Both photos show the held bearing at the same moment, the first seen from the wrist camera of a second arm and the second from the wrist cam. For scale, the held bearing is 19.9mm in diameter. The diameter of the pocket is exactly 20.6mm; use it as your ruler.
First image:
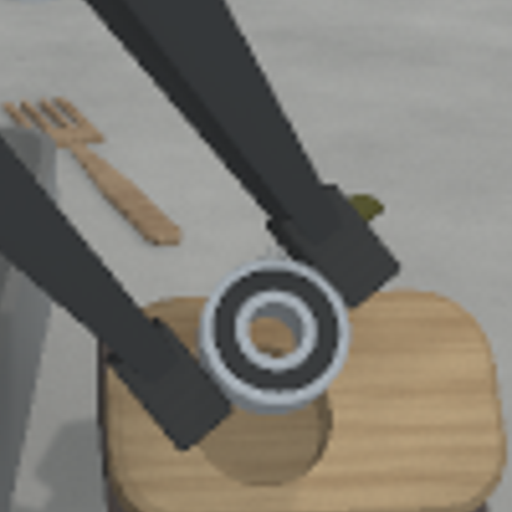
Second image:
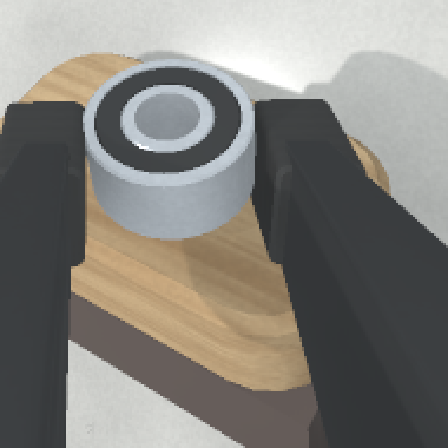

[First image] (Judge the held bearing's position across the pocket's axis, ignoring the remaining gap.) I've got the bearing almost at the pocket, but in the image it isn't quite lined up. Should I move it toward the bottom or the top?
bottom
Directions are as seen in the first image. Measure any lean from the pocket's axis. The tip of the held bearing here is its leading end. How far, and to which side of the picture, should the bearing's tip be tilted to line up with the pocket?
2° to the left
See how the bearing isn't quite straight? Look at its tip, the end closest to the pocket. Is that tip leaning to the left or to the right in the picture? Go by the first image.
Right
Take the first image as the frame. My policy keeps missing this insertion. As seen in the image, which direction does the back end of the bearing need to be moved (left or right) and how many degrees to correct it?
Right, 2 degrees
